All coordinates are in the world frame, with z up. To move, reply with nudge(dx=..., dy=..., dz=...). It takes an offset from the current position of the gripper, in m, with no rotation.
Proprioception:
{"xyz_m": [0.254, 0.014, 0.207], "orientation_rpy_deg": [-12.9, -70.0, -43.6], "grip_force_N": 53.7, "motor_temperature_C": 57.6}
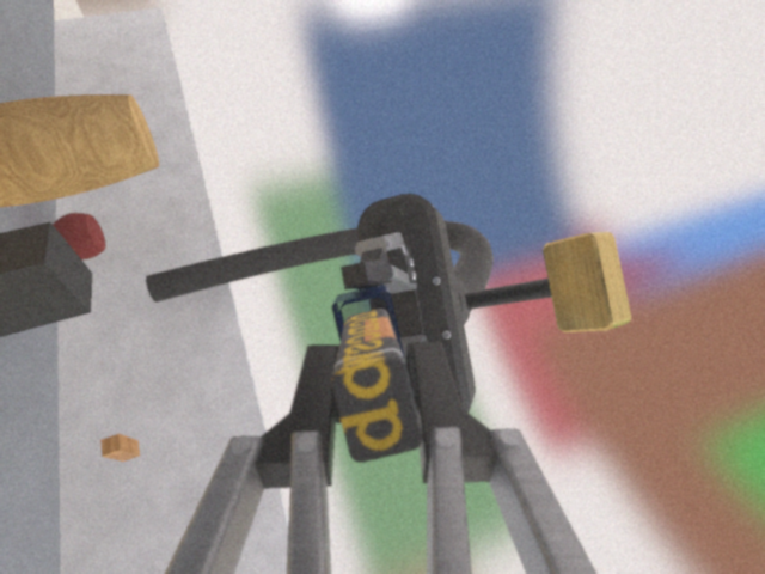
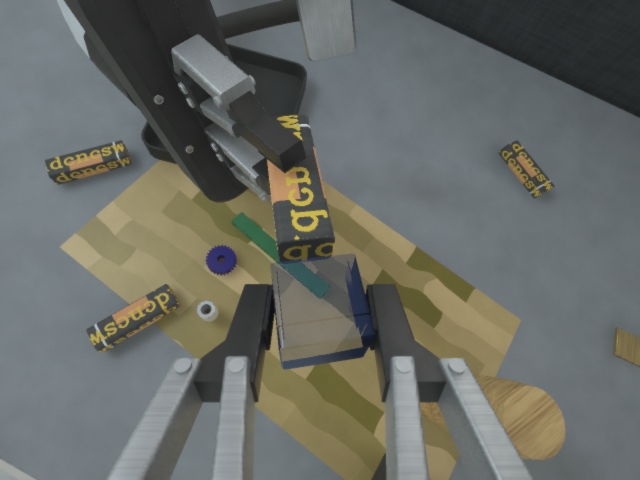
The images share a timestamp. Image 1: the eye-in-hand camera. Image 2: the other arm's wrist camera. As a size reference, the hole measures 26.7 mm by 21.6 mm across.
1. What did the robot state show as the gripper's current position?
[0.254, 0.014, 0.207]
